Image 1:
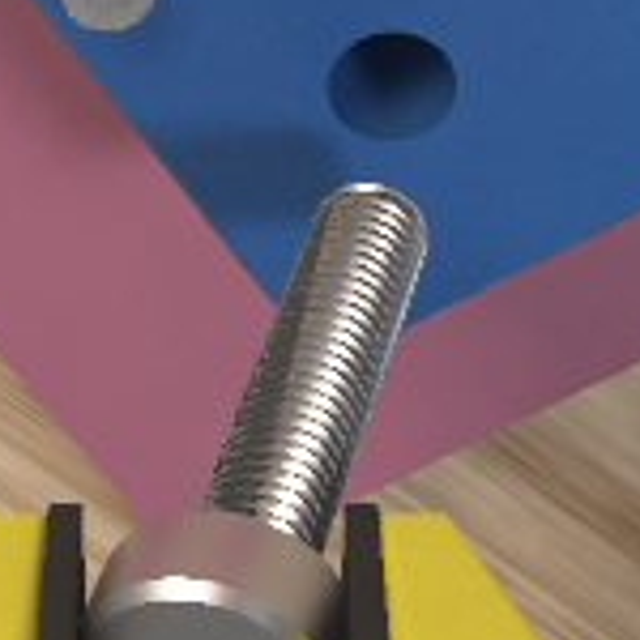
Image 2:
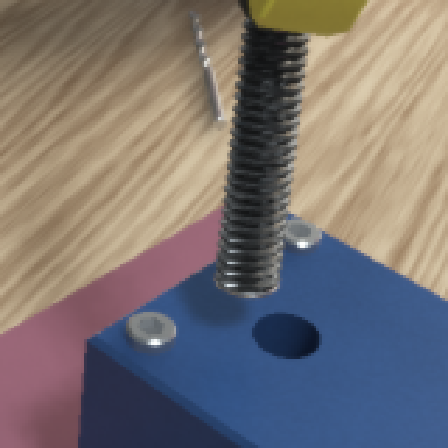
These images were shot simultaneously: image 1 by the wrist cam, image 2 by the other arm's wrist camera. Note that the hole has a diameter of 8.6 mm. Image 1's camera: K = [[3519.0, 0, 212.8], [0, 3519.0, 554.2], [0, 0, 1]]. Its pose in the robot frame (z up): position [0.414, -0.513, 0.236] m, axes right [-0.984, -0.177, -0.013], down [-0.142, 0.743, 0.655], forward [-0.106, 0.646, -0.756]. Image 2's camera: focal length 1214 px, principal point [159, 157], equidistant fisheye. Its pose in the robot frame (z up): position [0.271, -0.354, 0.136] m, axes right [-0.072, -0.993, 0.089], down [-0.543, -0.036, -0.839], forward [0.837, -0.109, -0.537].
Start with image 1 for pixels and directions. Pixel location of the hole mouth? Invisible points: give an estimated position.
[391, 87]

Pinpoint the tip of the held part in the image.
[373, 230]

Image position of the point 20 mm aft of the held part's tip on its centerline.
[309, 401]

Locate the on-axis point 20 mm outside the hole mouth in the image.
[400, 265]

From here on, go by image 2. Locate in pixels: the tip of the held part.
[246, 285]

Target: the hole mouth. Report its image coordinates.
[286, 335]

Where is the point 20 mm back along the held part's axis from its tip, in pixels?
[265, 126]

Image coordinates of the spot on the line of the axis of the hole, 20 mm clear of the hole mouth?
[312, 204]

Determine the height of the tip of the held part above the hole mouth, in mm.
8

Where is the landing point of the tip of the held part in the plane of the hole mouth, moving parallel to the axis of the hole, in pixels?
[237, 334]

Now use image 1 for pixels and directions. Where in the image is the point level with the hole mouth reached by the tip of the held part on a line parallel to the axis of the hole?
[371, 162]

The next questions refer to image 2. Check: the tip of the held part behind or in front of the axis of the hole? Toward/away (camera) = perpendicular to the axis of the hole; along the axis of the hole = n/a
in front

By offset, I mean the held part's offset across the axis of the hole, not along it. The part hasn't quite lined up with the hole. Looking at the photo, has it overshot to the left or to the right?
It has overshot to the left.

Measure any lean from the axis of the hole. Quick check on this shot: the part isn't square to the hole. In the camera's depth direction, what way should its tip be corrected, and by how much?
Away from the camera, 13°

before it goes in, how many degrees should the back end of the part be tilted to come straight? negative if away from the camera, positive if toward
+13°

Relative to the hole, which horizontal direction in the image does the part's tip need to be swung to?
Left

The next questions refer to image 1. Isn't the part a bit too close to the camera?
No

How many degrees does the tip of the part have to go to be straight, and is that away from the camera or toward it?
4°, toward the camera

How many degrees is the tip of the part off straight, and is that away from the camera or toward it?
4°, away from the camera
